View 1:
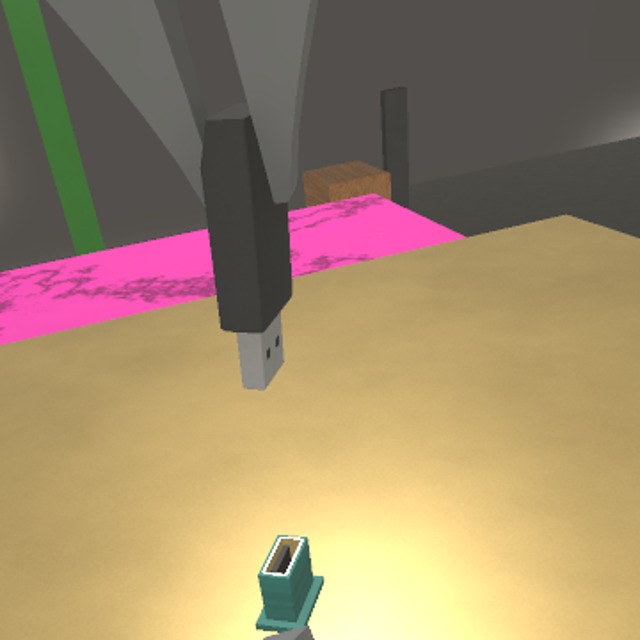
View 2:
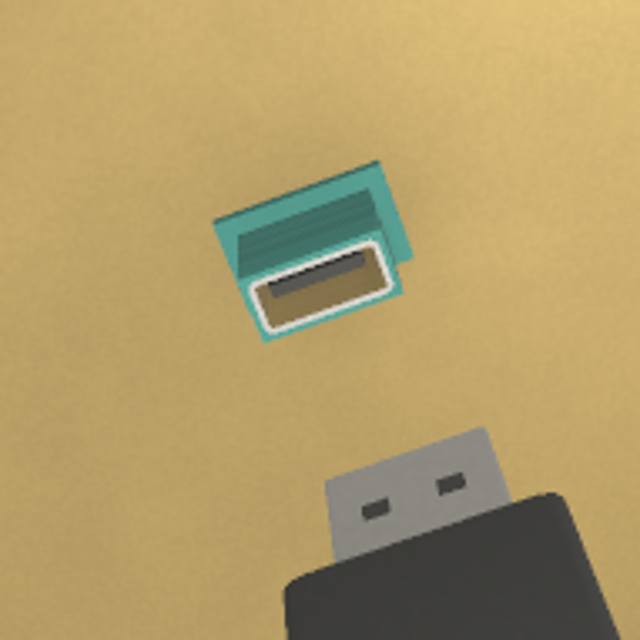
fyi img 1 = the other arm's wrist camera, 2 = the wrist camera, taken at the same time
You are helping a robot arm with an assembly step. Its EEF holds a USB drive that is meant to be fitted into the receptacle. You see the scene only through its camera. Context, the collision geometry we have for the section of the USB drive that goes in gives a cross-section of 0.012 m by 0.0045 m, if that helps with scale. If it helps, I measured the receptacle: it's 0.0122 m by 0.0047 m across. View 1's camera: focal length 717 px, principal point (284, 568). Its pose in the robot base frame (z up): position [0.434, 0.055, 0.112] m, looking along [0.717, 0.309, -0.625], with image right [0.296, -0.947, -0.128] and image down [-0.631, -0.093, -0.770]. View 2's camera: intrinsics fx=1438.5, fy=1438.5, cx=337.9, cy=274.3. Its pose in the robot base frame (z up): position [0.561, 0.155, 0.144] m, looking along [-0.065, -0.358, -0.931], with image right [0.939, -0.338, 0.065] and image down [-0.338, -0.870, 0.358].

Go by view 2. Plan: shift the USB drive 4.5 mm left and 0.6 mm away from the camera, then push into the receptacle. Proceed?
No. Swing the USB drive's tail end 4 deg toward the camera, pivoting on its tip. Then make that move, and guide it straight in.
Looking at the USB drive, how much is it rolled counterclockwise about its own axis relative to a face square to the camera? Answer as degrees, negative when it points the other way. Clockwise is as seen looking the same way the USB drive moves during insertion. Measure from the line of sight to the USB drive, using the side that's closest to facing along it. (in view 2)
+7
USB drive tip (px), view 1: (264, 375)
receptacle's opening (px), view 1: (283, 555)
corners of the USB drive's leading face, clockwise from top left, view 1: (262, 361), (284, 362), (265, 391), (242, 389)
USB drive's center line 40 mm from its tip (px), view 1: (242, 133)
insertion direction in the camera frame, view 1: [0.13, 0.77, 0.62]
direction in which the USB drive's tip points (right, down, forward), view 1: [0.07, 0.76, 0.65]
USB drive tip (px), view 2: (413, 476)
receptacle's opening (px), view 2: (321, 287)
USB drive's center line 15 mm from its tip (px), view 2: (444, 610)
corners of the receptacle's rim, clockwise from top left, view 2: (253, 287), (372, 244), (388, 287), (270, 329)
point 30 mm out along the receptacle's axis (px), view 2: (341, 428)
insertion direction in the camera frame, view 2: [-0.06, -0.36, 0.93]
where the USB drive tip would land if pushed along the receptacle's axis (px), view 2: (366, 273)
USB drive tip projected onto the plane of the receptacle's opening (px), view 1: (290, 543)
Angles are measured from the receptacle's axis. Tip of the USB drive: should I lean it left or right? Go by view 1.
Right.
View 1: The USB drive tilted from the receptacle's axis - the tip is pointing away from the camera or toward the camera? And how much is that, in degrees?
away, 2 deg
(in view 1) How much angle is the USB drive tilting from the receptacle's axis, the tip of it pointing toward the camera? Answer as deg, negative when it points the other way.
-2
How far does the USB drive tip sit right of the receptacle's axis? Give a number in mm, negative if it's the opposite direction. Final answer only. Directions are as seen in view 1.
+1.9
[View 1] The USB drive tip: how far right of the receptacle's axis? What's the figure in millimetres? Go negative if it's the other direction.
+1.9
